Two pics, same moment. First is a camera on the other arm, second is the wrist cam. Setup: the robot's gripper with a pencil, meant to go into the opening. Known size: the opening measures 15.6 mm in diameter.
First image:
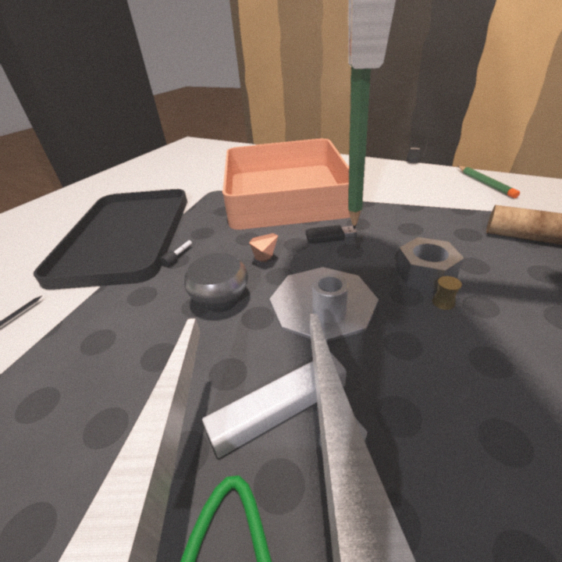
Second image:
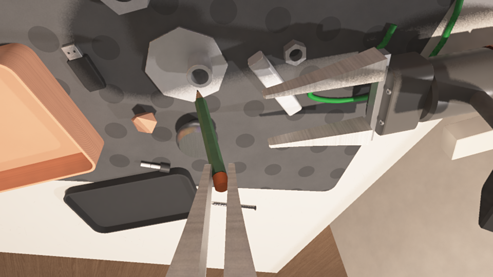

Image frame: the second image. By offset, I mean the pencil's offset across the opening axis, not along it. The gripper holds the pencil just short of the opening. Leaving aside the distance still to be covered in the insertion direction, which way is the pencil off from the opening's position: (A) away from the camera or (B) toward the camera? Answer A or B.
B

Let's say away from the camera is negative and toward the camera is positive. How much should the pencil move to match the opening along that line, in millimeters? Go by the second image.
-12 mm

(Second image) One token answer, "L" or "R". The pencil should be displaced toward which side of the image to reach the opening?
R

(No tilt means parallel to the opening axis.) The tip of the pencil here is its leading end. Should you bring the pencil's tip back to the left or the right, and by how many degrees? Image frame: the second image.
The right, 9°

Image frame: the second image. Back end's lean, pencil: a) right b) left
a
